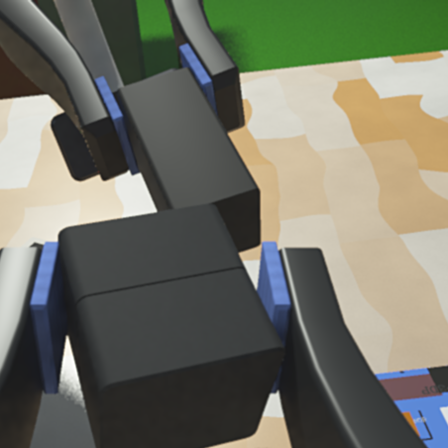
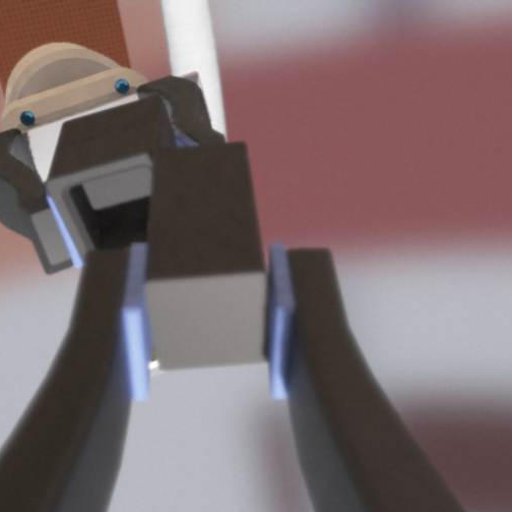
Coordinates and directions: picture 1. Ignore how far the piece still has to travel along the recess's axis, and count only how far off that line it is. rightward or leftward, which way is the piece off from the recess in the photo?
rightward
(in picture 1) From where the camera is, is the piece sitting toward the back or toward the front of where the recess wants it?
back
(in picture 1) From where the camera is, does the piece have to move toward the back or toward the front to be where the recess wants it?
front
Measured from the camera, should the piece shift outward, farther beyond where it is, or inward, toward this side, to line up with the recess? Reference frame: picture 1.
Inward
